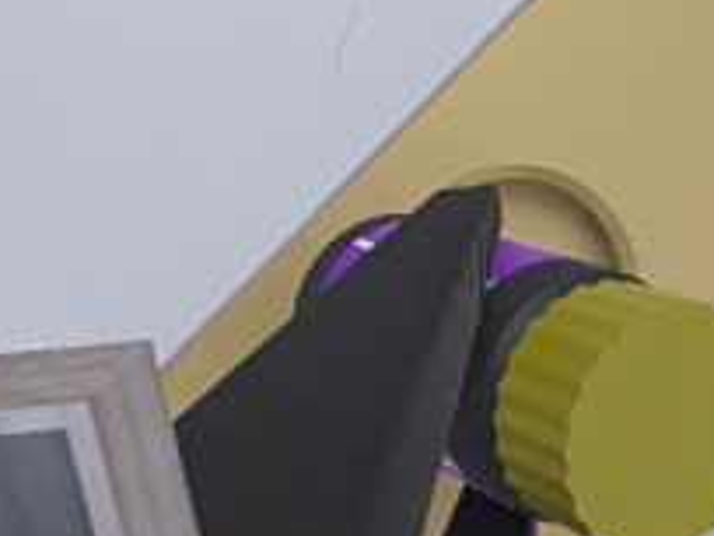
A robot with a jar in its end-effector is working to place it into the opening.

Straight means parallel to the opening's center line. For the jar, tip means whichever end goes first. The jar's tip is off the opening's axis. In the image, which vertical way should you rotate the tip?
Down
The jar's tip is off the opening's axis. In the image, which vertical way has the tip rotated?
Up
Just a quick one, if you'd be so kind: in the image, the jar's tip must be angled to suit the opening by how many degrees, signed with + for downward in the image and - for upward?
+9.6°
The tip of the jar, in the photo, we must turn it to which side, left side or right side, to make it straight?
right
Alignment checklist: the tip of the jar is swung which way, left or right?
left
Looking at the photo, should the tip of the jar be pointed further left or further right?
It should be pointed further right.
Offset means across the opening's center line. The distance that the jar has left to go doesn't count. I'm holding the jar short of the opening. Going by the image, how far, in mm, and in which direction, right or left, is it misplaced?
23 mm, left
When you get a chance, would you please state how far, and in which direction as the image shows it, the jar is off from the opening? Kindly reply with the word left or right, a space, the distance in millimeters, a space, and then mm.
left 23 mm
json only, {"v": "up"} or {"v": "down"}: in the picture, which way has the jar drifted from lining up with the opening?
{"v": "down"}
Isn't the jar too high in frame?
No
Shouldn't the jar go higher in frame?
Yes
